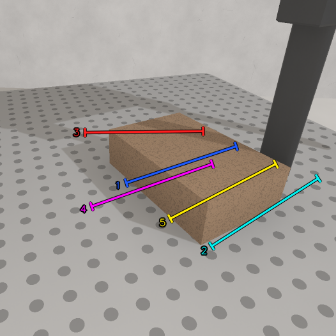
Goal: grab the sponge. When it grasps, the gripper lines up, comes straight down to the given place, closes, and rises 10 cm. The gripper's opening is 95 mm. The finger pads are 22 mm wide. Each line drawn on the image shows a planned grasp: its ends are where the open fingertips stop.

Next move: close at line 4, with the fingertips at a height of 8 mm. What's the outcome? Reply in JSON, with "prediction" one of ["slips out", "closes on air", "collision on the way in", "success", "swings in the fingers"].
{"prediction": "collision on the way in"}
